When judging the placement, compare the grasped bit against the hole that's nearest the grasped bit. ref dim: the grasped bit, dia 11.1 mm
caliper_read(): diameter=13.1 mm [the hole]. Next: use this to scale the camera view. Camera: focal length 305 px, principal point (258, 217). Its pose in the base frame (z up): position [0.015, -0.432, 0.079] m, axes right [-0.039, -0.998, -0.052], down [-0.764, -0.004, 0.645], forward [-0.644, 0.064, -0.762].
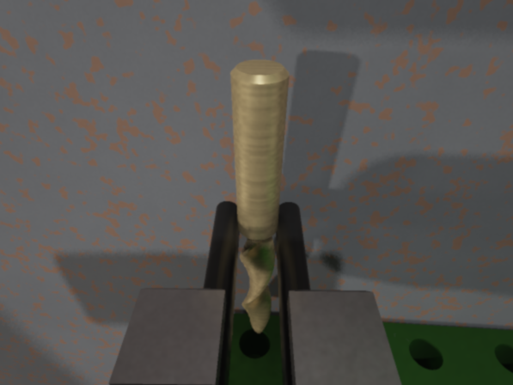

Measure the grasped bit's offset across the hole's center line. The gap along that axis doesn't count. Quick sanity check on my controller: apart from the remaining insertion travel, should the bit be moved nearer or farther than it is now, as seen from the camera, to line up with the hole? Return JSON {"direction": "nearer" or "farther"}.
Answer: {"direction": "nearer"}
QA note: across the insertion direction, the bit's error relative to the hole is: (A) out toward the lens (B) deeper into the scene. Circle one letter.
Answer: B
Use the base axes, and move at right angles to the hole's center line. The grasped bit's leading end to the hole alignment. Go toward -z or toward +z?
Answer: +z
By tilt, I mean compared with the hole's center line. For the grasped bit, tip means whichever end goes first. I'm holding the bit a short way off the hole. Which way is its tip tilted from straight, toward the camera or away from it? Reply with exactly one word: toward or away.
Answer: away
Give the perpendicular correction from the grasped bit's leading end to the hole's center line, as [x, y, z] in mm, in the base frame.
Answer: [0.0, 0.3, 3.2]
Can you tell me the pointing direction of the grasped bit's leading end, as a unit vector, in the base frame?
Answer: [-1.00, 0.05, -0.05]
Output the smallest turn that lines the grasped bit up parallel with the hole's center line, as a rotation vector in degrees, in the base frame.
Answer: [0, 3, -1]
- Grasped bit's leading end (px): (256, 320)
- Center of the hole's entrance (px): (254, 342)
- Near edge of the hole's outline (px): (254, 358)
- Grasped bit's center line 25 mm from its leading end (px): (257, 284)
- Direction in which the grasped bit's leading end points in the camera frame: [-0.01, 0.73, 0.69]
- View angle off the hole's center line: 27 degrees
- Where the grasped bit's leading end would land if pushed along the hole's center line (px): (255, 335)
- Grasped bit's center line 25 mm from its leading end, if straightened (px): (258, 280)
